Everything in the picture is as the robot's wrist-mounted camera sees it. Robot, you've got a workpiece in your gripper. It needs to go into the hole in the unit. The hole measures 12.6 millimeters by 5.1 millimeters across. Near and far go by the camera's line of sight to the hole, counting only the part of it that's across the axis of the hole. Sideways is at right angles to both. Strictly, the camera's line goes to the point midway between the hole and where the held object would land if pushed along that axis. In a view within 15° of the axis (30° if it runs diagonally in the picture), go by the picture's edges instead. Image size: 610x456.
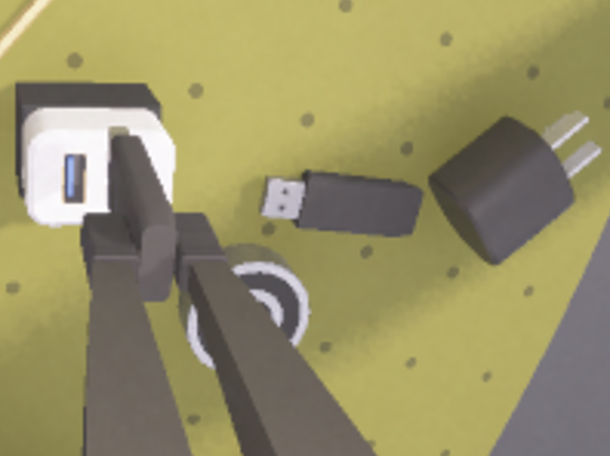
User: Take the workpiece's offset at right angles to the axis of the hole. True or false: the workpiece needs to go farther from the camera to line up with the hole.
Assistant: True
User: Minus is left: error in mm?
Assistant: 11.6 mm
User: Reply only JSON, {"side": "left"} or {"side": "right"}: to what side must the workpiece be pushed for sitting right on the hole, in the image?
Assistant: {"side": "left"}
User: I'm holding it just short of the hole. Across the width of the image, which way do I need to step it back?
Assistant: To the left.
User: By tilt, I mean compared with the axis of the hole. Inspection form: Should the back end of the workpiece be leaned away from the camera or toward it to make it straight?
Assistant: The back end should be leaned 2.2° toward the camera.
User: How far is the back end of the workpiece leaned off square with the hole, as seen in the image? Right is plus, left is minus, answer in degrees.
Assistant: -2.1°
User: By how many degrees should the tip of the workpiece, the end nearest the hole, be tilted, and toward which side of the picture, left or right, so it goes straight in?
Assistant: 2.1° to the left
